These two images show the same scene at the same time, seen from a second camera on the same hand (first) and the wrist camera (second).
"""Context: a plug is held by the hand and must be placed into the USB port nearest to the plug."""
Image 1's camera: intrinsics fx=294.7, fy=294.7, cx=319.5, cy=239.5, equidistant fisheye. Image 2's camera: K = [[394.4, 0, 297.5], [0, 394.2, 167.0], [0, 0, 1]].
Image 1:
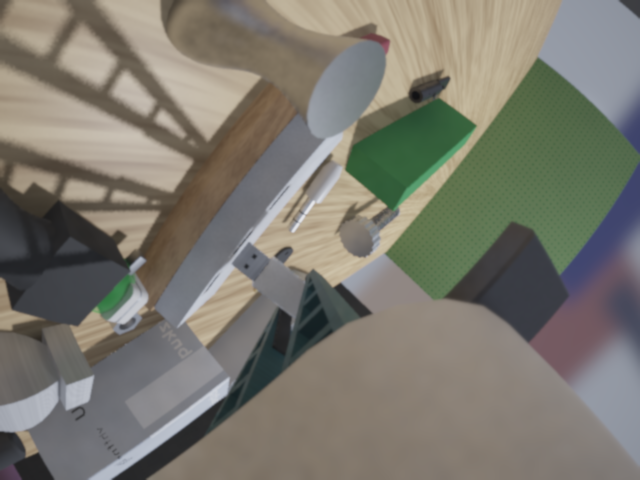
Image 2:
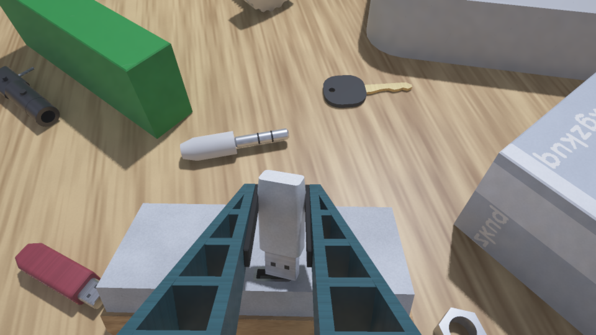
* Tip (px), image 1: (240, 252)
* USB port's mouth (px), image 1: (242, 242)
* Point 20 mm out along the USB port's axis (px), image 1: (279, 273)
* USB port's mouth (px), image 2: (272, 274)
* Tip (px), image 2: (282, 273)
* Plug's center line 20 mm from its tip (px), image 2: (281, 230)
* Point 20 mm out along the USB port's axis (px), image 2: (270, 235)
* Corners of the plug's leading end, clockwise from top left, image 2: (269, 266), (299, 273), (295, 281), (265, 274)
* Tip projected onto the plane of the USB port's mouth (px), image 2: (282, 276)
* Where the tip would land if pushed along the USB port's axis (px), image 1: (237, 249)
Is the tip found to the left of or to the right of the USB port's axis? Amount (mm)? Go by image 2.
Right, 3.5 mm
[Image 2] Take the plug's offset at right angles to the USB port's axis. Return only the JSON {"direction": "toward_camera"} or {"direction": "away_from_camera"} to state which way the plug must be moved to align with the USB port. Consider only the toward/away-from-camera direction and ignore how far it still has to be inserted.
{"direction": "away_from_camera"}
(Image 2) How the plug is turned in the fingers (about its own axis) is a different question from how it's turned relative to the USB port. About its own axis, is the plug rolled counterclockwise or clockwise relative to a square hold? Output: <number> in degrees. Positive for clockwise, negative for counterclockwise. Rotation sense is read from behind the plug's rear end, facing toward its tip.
18
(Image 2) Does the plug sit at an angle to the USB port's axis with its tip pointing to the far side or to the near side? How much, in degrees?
Near side, 7°
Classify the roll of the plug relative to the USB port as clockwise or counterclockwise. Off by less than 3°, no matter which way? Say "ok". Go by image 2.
Clockwise
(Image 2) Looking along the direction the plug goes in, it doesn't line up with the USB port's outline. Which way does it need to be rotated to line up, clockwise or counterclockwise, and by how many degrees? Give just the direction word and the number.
counterclockwise 16
